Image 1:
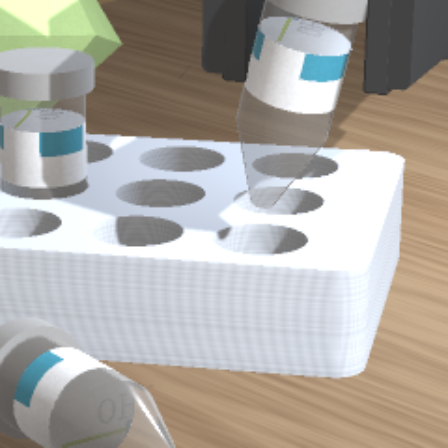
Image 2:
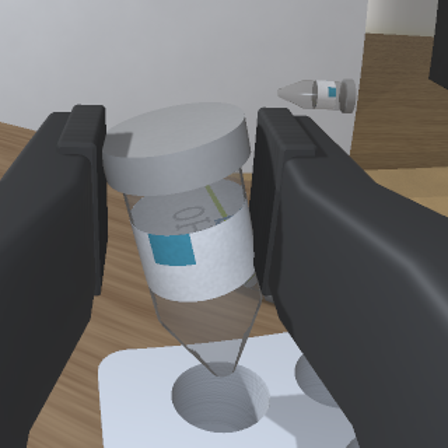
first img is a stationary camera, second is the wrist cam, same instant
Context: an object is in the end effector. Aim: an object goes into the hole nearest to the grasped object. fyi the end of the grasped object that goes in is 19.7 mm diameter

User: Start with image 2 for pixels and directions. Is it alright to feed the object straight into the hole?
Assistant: Not yet. Swing the object's upper end 14° to the right, pivoting on its tip. Then guide it straight in.
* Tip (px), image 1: (261, 203)
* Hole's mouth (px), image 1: (260, 239)
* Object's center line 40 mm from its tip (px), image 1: (307, 28)
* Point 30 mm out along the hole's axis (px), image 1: (263, 102)
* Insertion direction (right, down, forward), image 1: [-0.01, 0.89, 0.45]
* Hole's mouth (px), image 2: (221, 395)
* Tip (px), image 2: (223, 368)
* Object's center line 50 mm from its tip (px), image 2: (173, 139)
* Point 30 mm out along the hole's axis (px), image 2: (235, 284)
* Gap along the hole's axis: 8.1 mm
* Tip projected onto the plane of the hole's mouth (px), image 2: (219, 394)
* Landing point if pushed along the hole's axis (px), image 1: (260, 239)

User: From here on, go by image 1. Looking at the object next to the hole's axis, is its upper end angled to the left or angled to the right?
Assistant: Right

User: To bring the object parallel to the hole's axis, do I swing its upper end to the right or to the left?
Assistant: Left
